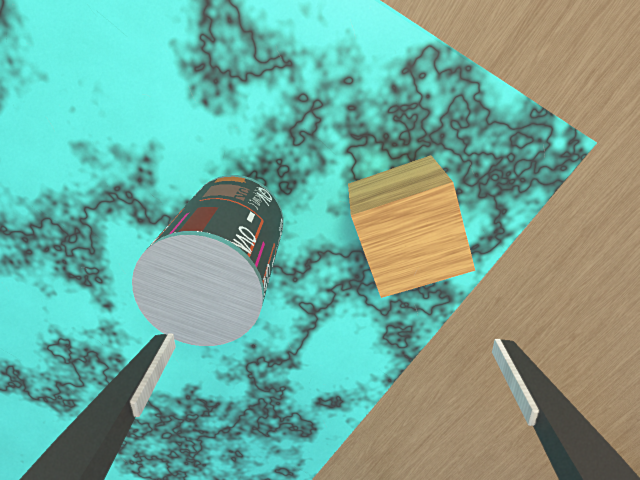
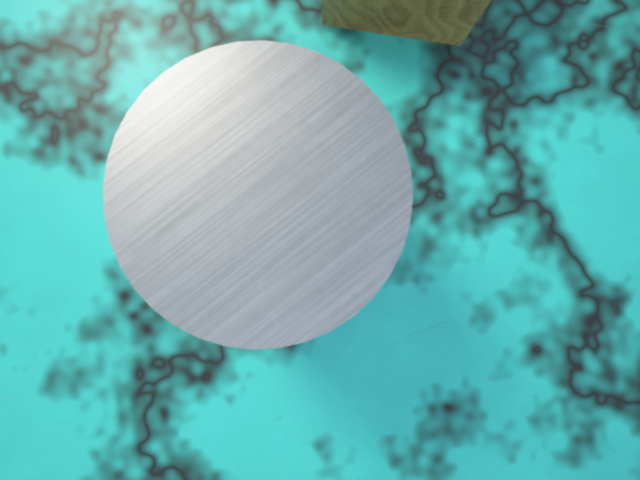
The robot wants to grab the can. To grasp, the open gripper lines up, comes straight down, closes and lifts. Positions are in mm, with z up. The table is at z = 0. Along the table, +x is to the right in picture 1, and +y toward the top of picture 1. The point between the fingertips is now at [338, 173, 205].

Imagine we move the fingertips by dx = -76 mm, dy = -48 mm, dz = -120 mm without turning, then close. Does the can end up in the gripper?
Yes.

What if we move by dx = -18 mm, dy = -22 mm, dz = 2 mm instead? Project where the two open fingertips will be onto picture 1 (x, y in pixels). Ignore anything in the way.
[130, 395] and [430, 401]

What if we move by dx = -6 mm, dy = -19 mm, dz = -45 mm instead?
[203, 307] and [436, 311]

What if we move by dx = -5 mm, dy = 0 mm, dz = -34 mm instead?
[191, 284] and [449, 287]

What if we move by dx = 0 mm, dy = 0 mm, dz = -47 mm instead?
[212, 268] and [454, 271]
